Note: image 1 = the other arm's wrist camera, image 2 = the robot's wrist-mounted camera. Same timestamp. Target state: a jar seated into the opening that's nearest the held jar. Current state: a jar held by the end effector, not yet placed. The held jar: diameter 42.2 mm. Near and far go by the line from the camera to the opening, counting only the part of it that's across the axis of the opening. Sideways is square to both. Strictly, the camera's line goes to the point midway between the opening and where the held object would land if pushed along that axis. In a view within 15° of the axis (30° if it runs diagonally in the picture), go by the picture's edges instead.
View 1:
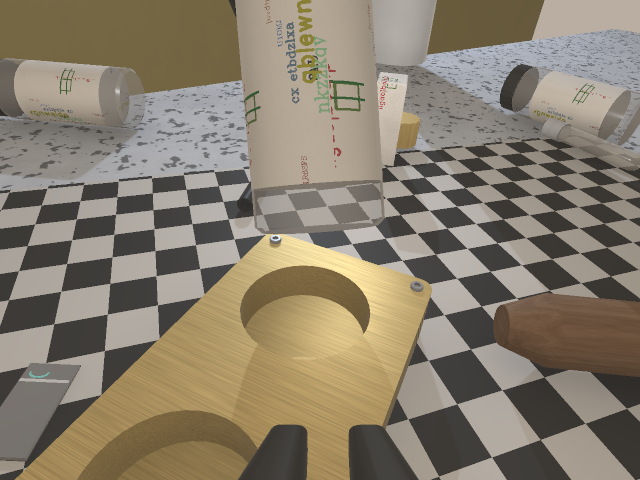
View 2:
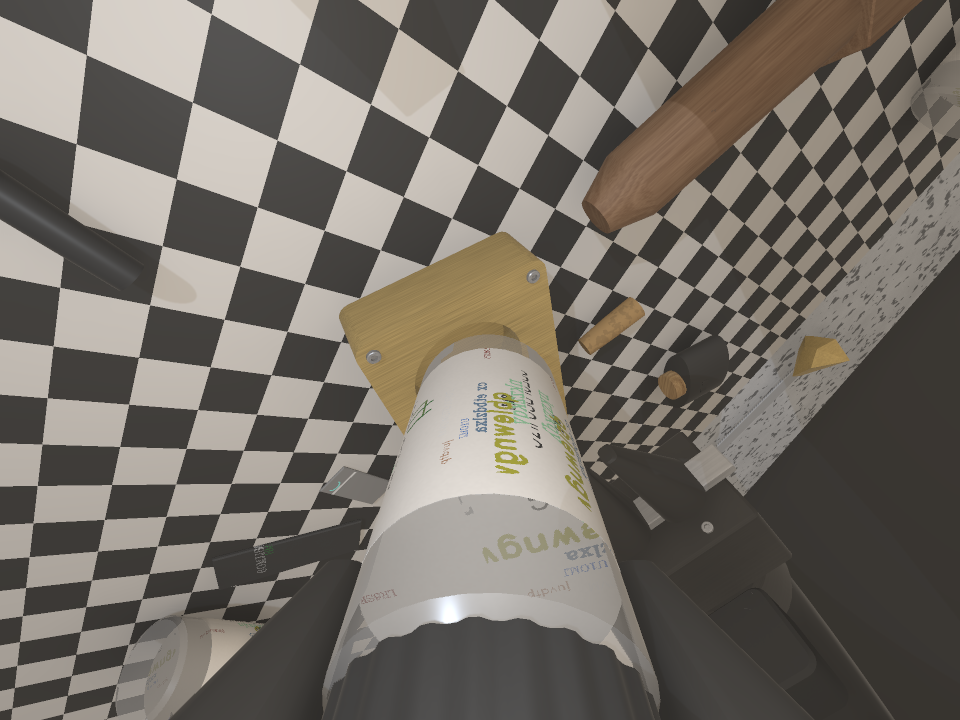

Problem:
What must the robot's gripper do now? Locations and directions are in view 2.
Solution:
Swing the jar's back end 14.6° right and 28.6° to the far side, pivoting on its leading end. Shift the jar 12.4 mm to the far side. Then guide it straight in.
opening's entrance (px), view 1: (305, 306)
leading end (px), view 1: (320, 228)
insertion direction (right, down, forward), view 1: [-0.05, 0.81, 0.59]
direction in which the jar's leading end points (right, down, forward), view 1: [0.07, 0.99, 0.09]
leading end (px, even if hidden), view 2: (488, 396)
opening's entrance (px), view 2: (470, 372)
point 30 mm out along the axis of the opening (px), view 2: (509, 427)
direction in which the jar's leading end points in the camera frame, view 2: [0.01, -0.39, 0.92]
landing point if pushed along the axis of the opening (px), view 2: (457, 351)
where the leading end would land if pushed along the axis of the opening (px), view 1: (316, 283)
